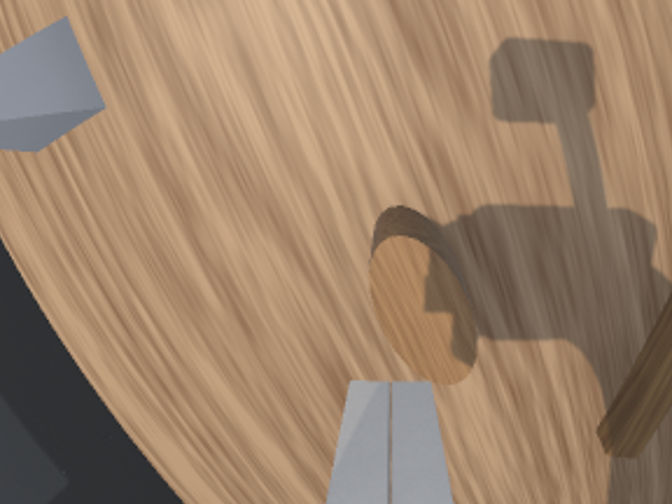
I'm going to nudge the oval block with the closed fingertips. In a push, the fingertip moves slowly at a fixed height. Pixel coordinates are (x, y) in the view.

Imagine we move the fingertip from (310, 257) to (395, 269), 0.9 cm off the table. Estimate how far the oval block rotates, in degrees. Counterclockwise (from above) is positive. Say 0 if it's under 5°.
-14

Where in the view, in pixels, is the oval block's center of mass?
(423, 296)

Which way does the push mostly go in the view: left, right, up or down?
right
